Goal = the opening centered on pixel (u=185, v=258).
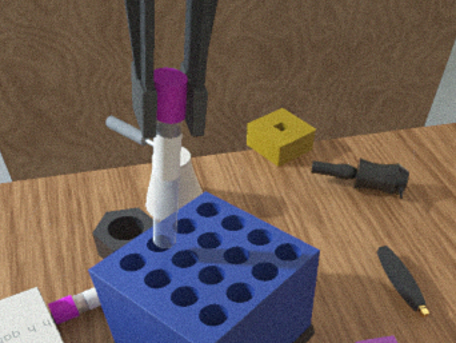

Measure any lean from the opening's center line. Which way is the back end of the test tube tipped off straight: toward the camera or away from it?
The back end is tipped toward the camera.
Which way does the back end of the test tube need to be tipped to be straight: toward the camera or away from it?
The back end needs to be tipped away from the camera.
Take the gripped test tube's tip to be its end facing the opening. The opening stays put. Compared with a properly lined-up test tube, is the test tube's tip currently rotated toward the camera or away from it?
The tip is rotated 5.1° away from the camera.
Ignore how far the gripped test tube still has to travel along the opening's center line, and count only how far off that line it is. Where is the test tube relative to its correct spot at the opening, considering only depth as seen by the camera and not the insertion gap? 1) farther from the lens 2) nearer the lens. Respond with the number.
1
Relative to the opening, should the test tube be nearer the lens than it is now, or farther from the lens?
Nearer
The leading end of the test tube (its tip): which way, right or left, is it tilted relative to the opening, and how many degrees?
Left, 9.2°
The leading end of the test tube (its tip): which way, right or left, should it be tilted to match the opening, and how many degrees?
Right, 9.2°
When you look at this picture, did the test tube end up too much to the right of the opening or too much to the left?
left
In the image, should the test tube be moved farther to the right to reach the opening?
Yes
